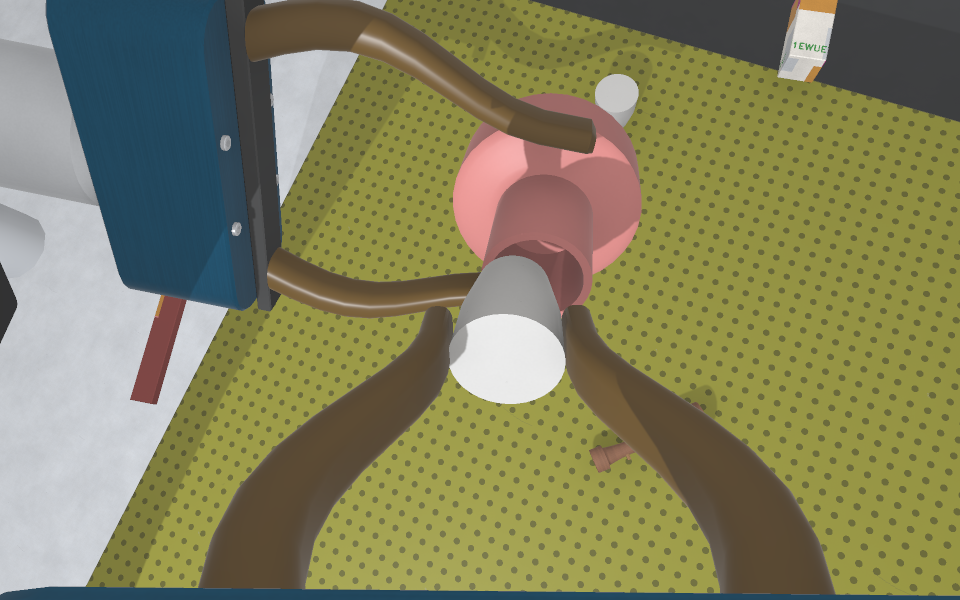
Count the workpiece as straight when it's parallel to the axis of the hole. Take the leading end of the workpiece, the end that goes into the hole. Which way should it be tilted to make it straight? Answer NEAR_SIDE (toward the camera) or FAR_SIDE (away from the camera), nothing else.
NEAR_SIDE
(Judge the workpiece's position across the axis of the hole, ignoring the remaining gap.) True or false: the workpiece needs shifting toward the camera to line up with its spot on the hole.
True
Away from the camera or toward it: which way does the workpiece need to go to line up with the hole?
toward
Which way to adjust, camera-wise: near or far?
Near.
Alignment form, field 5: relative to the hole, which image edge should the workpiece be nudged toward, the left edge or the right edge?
Right edge
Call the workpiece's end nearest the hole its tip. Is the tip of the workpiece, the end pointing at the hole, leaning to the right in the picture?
No
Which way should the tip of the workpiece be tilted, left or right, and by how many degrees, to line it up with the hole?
Right, 2.5 degrees
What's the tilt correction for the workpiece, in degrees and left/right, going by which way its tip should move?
2.5° right
